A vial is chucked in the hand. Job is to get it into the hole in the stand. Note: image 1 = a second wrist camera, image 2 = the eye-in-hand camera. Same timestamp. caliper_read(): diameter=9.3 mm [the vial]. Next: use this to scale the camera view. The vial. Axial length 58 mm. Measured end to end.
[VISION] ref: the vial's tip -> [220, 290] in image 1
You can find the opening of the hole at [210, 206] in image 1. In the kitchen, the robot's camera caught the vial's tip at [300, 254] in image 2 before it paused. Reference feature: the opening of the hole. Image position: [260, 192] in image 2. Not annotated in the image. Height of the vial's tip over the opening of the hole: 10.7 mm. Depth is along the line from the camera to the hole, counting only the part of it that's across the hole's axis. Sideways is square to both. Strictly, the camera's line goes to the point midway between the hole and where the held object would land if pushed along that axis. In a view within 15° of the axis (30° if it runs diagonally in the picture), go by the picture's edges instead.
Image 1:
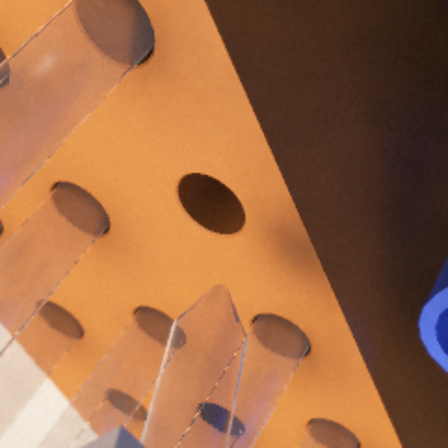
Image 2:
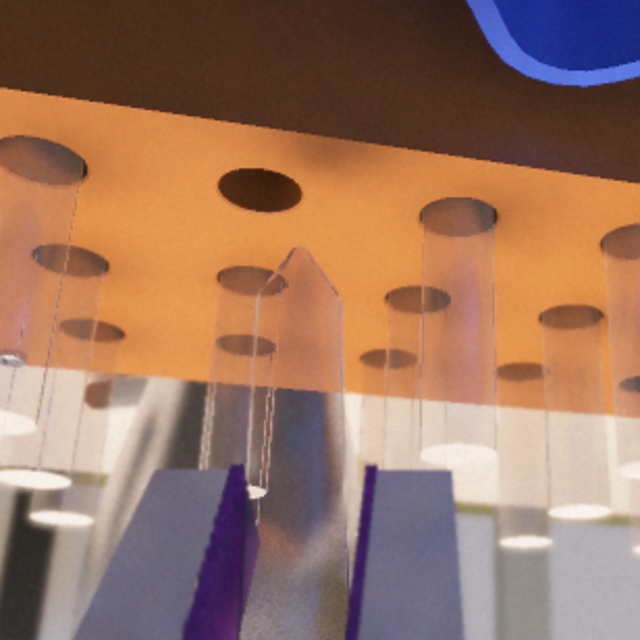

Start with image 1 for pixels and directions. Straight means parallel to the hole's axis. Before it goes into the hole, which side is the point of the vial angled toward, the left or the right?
It's angled toward the left.

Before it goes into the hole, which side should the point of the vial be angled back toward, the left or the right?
It should be angled back toward the right.

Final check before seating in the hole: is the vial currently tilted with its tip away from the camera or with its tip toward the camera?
It is tilted with its tip 15° away from the camera.

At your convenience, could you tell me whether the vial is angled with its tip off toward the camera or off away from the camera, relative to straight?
Away
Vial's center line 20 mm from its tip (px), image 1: [192, 411]
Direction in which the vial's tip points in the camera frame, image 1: [0.10, -0.76, 0.64]
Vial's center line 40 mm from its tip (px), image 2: [295, 563]
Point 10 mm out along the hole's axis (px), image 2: [253, 264]
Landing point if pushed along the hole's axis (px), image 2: [305, 174]
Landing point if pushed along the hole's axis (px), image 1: [257, 235]

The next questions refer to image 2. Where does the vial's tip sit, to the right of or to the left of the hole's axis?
Right

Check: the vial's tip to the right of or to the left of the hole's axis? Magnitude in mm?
Right, 5.2 mm
